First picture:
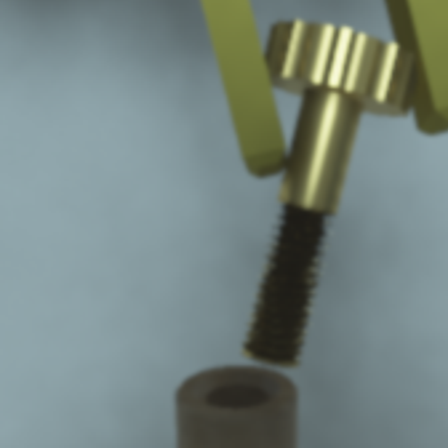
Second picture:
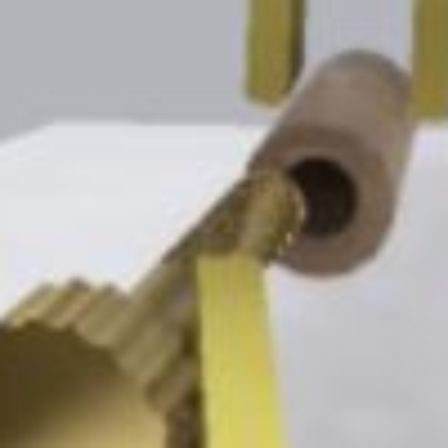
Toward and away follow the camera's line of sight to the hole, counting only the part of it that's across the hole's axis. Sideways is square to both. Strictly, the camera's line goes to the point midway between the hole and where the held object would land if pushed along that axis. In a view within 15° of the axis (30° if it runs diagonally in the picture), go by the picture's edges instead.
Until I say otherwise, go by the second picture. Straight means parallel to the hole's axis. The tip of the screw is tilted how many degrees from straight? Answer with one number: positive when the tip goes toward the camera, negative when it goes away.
+17.9°
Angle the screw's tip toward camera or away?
away
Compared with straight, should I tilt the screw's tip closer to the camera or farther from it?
Farther from the camera.
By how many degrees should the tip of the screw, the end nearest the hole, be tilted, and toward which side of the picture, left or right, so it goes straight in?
6.8° to the left
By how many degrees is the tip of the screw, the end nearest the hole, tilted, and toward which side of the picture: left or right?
6.8° to the right
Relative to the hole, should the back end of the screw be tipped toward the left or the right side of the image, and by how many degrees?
Toward the right side, 6.8 degrees
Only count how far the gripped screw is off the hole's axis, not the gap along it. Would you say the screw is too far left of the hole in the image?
Yes
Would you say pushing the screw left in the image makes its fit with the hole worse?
Yes
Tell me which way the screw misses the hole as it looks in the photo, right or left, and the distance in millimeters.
Left, 2.9 millimeters
